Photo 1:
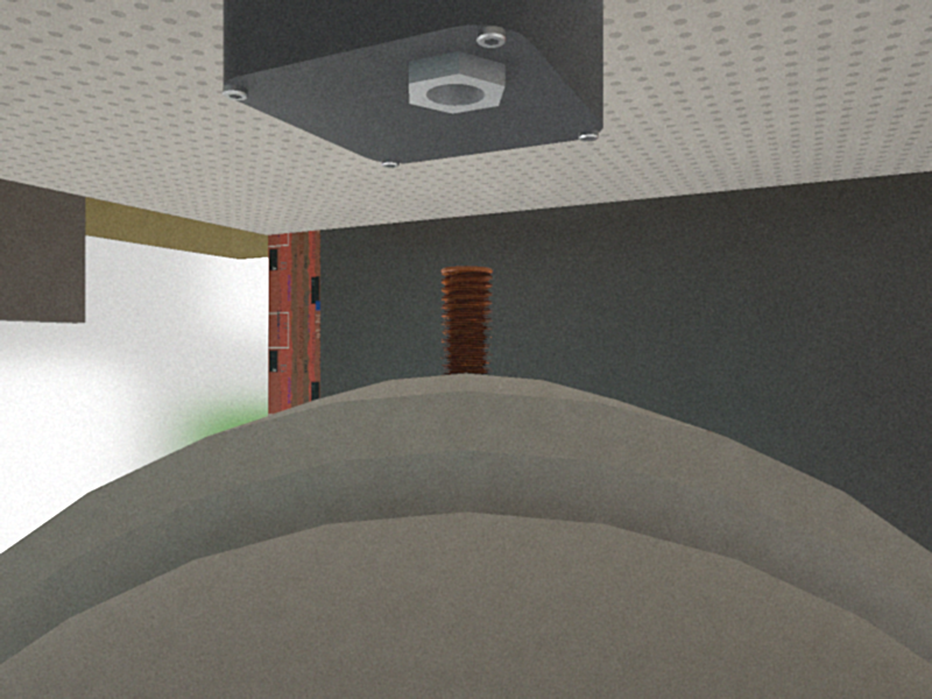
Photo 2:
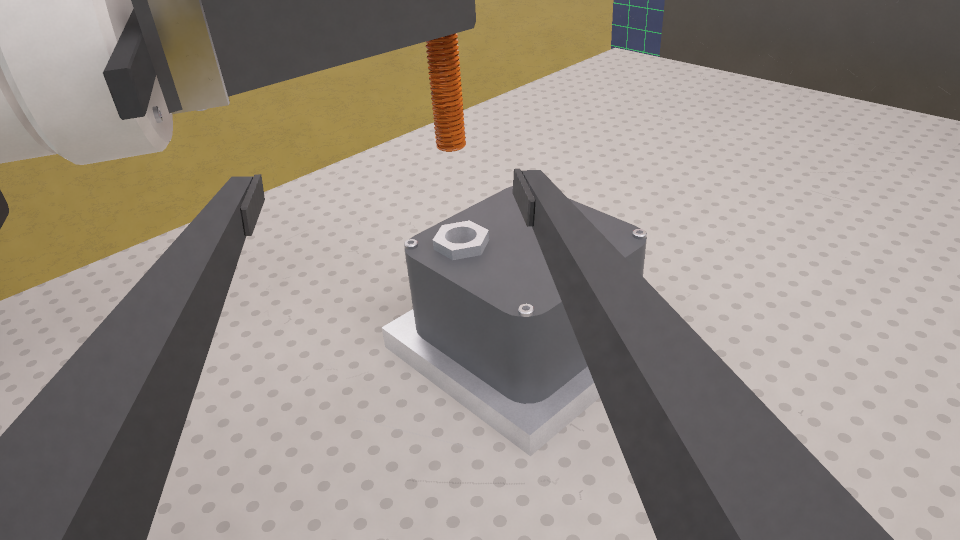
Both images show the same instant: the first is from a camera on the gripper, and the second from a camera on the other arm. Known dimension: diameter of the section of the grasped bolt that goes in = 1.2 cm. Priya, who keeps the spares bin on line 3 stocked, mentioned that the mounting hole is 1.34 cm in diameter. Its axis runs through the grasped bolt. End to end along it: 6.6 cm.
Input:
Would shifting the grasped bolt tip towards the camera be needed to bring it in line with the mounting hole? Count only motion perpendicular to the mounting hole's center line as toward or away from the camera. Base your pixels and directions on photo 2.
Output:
Yes
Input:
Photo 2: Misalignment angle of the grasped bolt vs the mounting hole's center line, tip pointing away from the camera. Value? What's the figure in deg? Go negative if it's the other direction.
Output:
0
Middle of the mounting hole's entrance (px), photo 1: (455, 95)
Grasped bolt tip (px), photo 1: (467, 269)
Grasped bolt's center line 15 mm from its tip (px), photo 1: (466, 335)
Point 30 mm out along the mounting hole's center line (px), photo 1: (455, 228)
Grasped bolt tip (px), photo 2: (451, 145)
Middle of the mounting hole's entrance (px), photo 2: (460, 235)
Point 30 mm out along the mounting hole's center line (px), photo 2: (455, 170)
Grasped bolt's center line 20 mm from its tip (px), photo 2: (446, 96)
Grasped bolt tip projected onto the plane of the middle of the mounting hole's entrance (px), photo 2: (458, 232)
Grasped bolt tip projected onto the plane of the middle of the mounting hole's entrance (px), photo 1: (467, 95)
